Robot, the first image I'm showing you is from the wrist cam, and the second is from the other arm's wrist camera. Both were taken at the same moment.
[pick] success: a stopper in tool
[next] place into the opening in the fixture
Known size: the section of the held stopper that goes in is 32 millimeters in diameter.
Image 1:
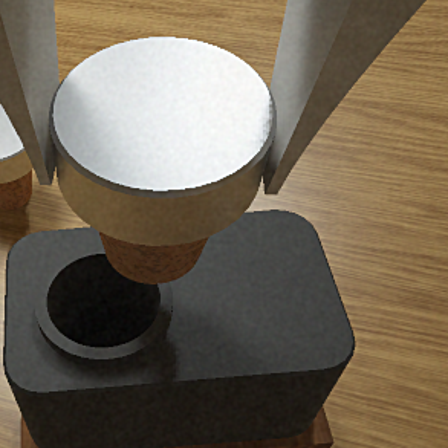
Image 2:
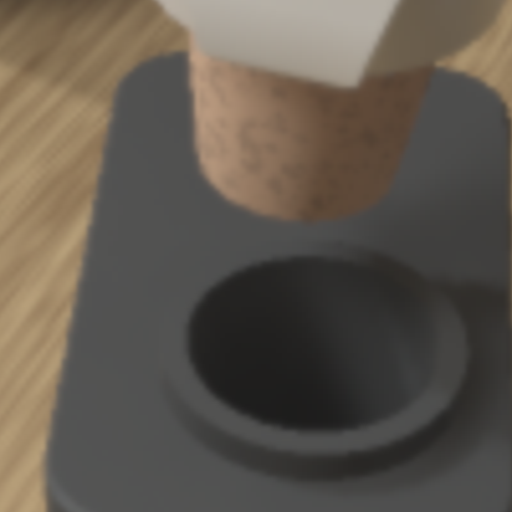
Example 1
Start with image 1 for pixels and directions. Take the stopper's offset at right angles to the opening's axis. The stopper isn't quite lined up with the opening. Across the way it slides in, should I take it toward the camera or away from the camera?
toward
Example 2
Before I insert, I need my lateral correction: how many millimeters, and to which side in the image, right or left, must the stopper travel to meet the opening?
14.0 mm, left
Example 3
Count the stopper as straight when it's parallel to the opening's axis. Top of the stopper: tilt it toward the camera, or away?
Away
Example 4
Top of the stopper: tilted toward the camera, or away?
Toward
